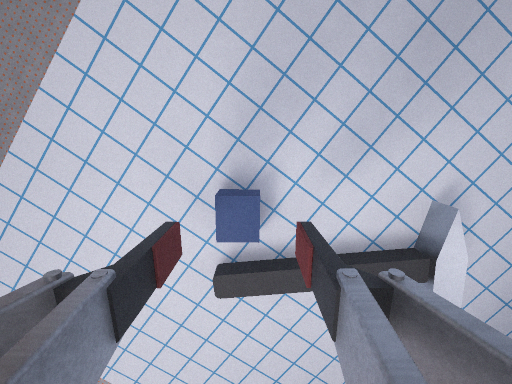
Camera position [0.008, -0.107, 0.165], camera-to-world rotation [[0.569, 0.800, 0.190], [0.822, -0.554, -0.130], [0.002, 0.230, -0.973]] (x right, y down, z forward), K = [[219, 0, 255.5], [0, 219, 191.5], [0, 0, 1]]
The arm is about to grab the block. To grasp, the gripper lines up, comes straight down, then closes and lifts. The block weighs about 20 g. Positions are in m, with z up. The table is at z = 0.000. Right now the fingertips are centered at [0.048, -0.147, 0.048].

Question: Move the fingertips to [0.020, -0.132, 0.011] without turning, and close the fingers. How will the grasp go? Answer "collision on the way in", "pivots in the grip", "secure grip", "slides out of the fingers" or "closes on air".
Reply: closes on air

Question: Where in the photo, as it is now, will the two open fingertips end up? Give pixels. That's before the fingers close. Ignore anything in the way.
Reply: [189, 175] and [282, 175]

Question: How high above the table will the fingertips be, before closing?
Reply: 0.011 m
